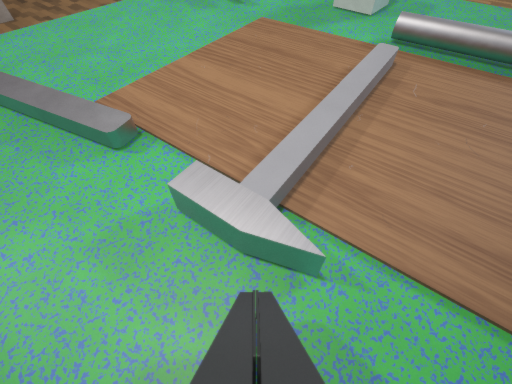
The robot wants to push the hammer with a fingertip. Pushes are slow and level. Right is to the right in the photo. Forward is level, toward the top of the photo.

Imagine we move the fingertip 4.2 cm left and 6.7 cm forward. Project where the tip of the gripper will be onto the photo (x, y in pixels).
(183, 185)

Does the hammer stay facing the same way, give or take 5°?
No.
